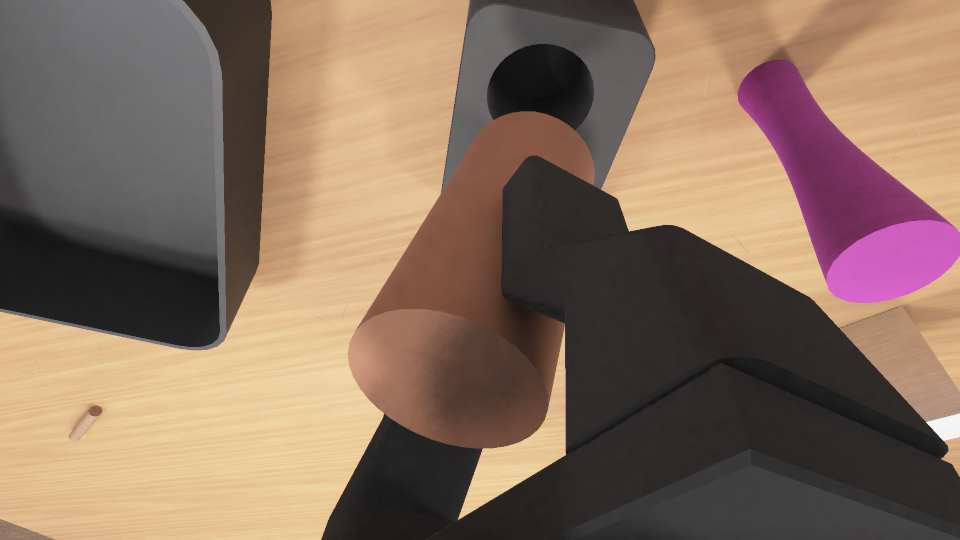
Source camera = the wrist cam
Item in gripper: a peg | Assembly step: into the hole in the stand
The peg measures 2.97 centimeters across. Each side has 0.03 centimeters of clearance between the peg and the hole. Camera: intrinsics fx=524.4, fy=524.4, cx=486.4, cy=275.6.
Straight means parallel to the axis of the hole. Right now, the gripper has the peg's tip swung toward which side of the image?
Right
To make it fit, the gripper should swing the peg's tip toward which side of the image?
Left
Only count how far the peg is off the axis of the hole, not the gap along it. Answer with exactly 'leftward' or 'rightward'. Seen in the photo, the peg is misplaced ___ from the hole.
leftward
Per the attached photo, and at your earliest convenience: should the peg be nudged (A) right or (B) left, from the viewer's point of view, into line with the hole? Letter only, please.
A
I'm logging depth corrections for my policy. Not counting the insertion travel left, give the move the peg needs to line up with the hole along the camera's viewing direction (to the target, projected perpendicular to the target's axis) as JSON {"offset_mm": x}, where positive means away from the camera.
{"offset_mm": 2}
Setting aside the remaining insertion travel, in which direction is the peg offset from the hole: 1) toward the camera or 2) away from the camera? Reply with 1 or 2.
1
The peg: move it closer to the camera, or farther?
Farther
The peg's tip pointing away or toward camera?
away
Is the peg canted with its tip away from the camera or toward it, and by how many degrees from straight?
Tip away from the camera, 8°
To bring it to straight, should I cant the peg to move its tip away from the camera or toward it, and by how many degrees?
Tip toward the camera, 8°
